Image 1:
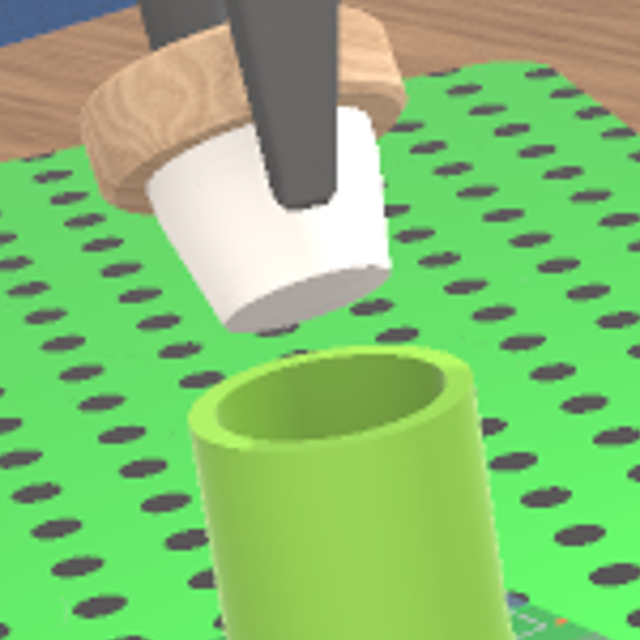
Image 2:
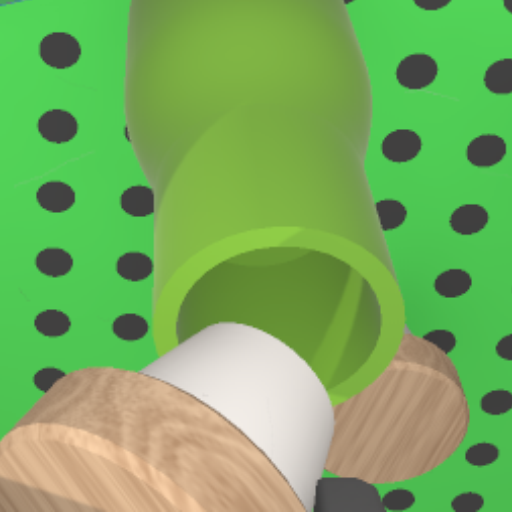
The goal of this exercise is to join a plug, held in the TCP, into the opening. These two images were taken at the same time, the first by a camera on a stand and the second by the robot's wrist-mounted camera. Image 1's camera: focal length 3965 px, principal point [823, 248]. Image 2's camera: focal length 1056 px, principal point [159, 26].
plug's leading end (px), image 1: [307, 299]
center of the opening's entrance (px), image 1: [331, 396]
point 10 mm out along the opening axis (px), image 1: [317, 308]
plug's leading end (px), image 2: [259, 391]
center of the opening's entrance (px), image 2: [278, 327]
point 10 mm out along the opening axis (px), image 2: [287, 390]
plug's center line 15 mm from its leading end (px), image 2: [188, 488]
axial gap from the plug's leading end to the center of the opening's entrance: 10 mm
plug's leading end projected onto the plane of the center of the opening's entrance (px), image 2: [252, 327]
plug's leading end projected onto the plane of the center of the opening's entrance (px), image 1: [322, 387]

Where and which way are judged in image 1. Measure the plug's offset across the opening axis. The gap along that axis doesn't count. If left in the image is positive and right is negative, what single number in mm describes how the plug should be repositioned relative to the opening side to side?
-1 mm

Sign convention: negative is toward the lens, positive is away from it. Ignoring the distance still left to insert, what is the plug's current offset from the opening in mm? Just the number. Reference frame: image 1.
3

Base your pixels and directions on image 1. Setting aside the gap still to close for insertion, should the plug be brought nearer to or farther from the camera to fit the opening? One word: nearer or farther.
nearer

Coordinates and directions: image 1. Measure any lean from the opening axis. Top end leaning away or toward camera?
away

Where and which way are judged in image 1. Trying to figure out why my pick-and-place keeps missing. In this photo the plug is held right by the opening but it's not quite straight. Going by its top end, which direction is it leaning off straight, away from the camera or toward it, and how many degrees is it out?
Away from the camera, 32°

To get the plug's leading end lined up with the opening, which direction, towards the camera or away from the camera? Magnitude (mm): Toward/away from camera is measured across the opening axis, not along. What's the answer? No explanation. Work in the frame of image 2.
0 mm

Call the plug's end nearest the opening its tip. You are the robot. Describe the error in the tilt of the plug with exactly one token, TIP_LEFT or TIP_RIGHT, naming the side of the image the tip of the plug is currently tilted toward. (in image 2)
TIP_RIGHT
